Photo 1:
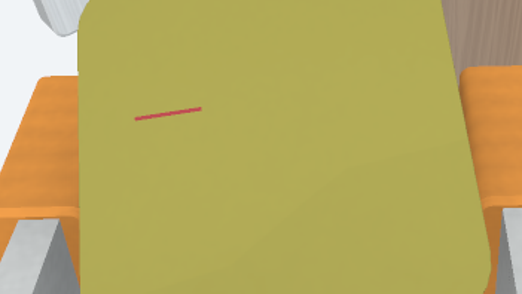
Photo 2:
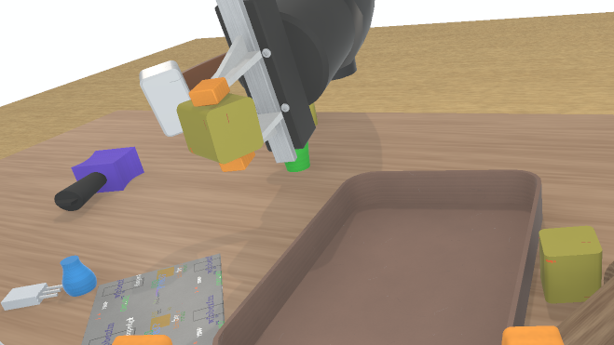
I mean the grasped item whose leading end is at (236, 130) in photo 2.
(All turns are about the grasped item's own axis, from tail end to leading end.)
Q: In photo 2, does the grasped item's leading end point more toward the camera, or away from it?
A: Toward

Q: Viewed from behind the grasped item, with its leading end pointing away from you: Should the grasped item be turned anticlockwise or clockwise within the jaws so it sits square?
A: Clockwise

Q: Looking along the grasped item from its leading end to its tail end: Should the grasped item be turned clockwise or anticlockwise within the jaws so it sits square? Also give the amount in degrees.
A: 8° anticlockwise
